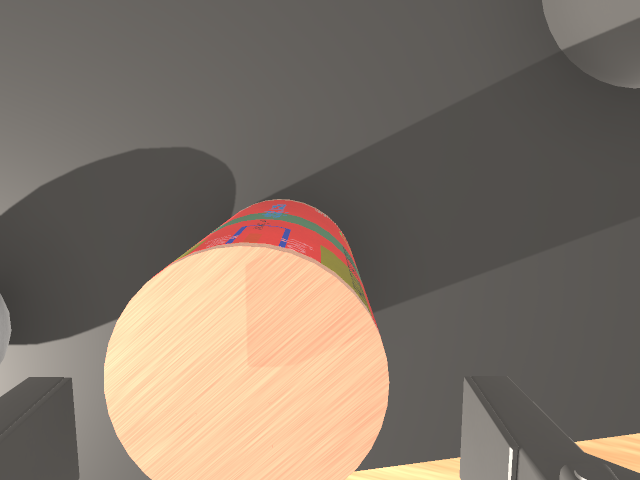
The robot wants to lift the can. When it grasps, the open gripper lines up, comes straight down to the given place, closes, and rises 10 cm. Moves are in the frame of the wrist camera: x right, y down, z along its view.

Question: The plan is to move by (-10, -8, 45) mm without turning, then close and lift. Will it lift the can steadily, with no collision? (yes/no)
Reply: yes

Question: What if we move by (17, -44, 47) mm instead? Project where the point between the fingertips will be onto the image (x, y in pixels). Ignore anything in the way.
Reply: (340, 223)

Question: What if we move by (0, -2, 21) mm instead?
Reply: (277, 388)

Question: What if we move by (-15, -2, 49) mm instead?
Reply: (234, 363)
